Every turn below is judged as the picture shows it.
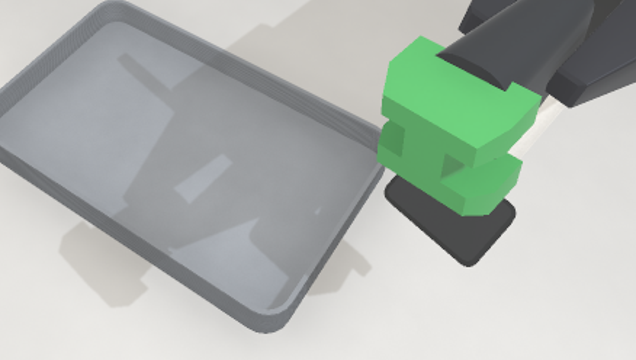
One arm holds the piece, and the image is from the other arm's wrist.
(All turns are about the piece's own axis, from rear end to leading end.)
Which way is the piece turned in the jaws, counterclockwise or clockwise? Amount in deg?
counterclockwise, 13°
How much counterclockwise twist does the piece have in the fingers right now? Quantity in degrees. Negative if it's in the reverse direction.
13
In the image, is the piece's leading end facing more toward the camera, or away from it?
toward
